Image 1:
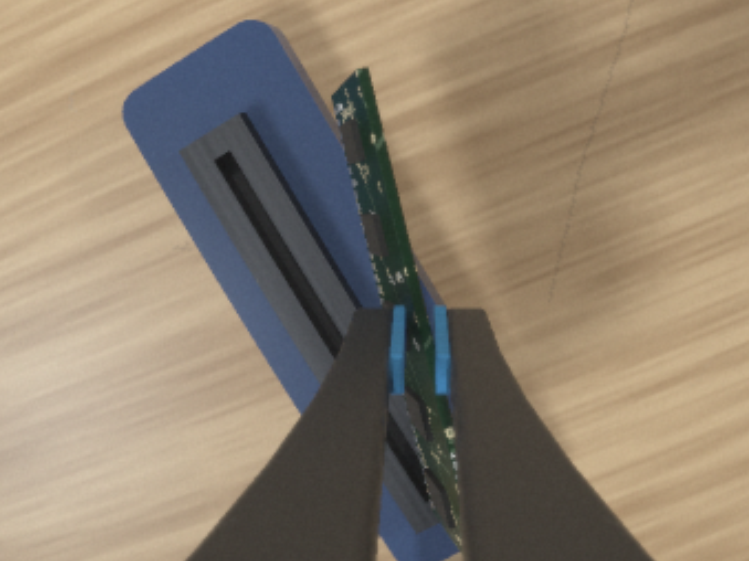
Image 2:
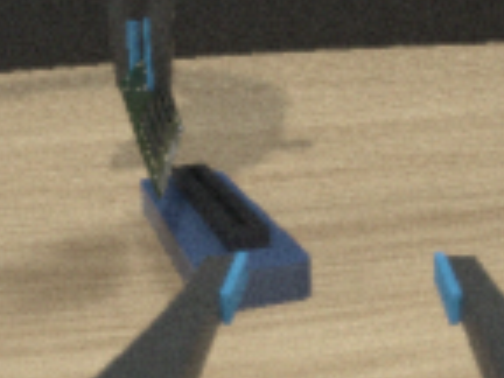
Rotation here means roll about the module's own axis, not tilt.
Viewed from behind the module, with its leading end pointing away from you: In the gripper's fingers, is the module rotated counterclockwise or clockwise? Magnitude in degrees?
counterclockwise, 14°

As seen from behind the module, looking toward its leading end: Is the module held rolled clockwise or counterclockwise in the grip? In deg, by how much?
counterclockwise, 14°
